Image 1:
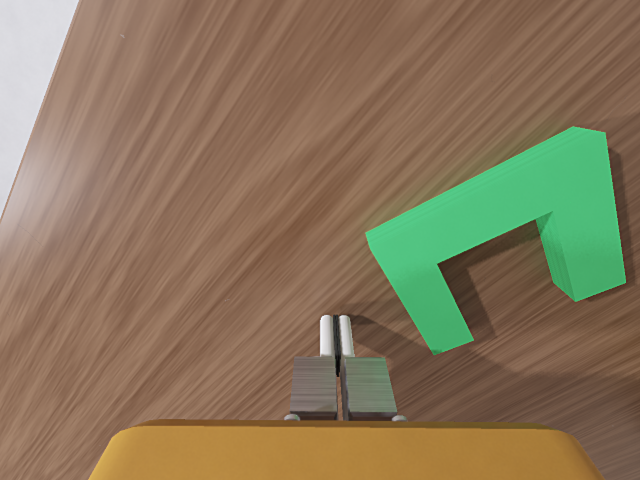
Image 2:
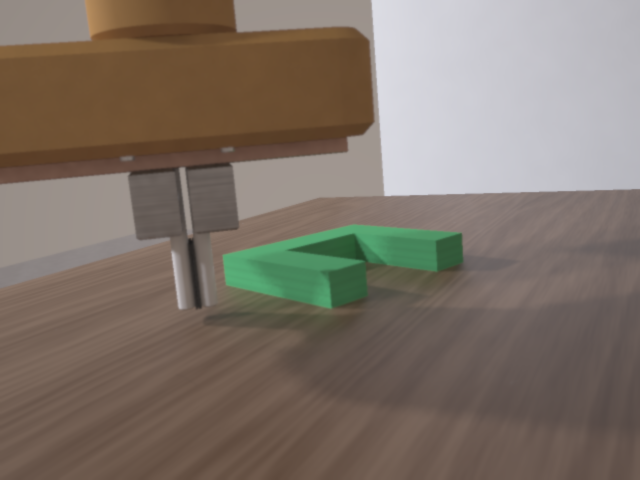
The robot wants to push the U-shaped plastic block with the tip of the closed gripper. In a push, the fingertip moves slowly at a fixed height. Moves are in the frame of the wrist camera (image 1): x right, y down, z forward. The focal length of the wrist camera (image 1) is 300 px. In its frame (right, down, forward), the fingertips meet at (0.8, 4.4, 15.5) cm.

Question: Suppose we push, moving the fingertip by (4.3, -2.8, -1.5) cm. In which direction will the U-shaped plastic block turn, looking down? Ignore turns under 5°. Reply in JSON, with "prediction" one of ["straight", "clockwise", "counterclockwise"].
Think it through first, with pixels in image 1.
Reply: The push goes from (335, 324) to (429, 274).
In image 1, it goes mostly right.
The center of mass is at (489, 246).
The push's line passes through the center of mass.
Pushing right, through the center of mass, slides it with almost no turn.
Answer: {"prediction": "straight"}
